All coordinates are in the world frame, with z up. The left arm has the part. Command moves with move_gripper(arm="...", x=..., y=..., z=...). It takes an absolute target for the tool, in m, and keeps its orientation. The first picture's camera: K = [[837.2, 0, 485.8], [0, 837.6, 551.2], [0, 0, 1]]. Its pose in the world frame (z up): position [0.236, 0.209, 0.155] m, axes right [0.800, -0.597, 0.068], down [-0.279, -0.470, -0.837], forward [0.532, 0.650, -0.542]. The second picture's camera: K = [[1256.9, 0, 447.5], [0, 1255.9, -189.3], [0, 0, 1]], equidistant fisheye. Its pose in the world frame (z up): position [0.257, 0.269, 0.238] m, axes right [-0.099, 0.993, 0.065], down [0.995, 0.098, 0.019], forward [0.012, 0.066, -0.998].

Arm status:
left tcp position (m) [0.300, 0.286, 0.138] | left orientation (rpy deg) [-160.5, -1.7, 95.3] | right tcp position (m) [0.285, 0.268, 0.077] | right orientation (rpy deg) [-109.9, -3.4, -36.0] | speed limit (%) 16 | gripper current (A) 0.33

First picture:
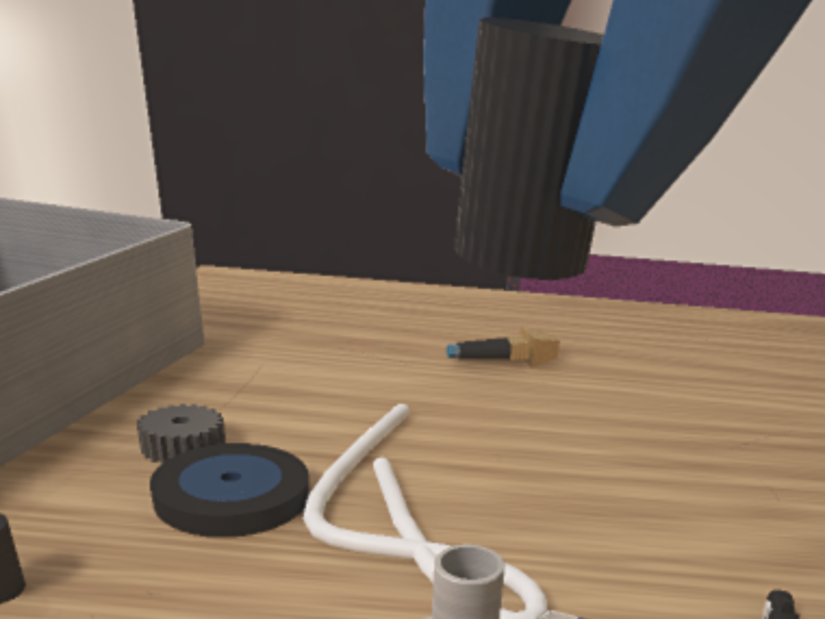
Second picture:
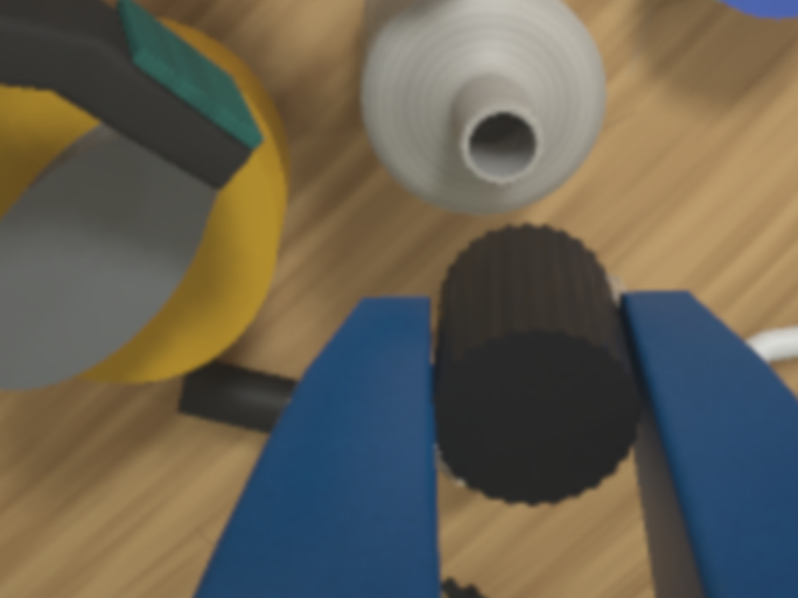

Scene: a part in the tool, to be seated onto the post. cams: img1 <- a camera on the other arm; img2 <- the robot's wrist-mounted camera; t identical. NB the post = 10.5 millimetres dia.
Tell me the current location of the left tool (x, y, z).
[0.300, 0.286, 0.138]
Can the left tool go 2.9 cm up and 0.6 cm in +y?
move_gripper(arm="left", x=0.300, y=0.292, z=0.167)
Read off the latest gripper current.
0.33 A
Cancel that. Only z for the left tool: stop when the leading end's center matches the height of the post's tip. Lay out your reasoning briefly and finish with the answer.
Now at [0.300, 0.286, 0.138]
Move by [0.000, 0.000, -0.044]
x: 0.300 + 0.000 = 0.300
y: 0.286 + 0.000 = 0.286
z: 0.138 - 0.044 = 0.094
=> move_gripper(arm="left", x=0.300, y=0.286, z=0.094)
